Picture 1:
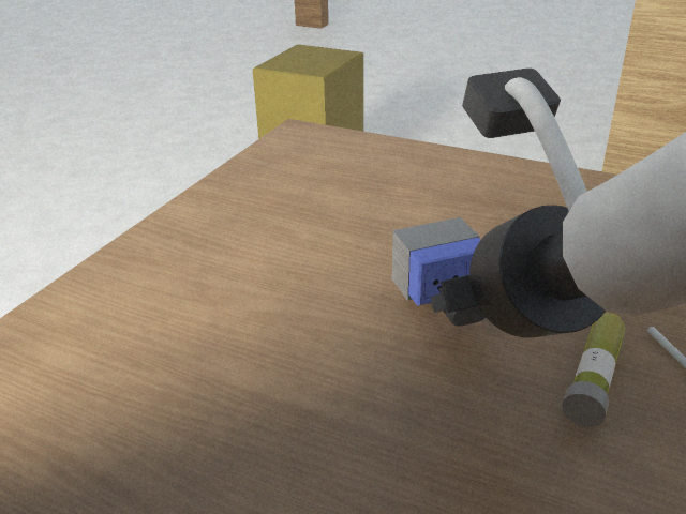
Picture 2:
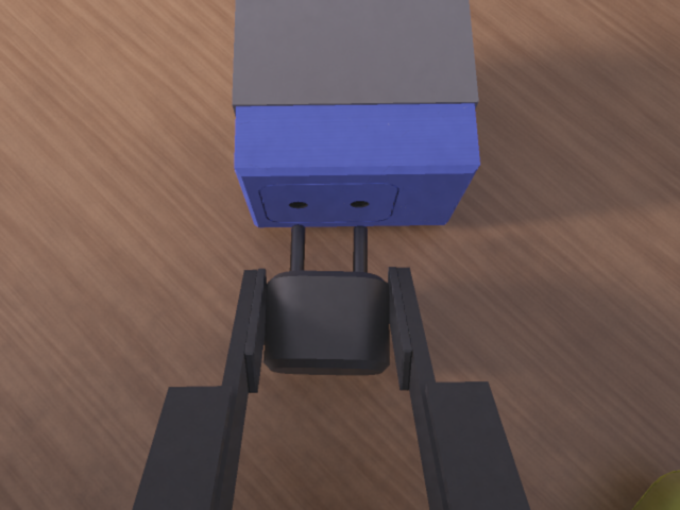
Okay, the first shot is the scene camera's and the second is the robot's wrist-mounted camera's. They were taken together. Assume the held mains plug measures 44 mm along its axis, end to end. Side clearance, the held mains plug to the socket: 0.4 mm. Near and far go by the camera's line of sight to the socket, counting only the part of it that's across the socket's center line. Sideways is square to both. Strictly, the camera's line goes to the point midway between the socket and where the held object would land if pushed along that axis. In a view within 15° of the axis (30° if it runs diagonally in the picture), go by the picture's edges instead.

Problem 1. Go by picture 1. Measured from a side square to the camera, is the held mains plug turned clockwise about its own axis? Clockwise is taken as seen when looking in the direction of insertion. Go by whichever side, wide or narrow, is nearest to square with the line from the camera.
Yes

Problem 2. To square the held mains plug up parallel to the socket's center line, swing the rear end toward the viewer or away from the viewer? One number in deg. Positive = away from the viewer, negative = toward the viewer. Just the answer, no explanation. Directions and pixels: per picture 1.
1.4

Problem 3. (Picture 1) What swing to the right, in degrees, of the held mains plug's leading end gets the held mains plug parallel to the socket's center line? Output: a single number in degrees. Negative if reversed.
-1.6

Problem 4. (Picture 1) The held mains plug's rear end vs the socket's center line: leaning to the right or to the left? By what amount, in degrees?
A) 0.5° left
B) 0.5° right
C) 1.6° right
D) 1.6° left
D
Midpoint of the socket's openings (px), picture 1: [445, 280]
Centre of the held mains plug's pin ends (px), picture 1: [449, 285]
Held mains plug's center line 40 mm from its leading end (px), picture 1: [469, 311]
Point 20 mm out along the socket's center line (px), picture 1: [456, 292]
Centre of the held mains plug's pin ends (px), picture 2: [329, 226]
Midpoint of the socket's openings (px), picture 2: [329, 204]
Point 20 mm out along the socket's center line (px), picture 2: [330, 267]
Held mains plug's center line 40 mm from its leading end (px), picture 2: [326, 357]
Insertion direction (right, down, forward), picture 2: [-0.02, -0.96, 0.28]
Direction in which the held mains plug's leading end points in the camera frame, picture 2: [0.02, -0.96, 0.29]
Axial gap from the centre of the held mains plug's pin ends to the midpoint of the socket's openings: 6.9 mm
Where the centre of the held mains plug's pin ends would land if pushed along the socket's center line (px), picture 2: [329, 205]
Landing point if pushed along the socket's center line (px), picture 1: [445, 281]
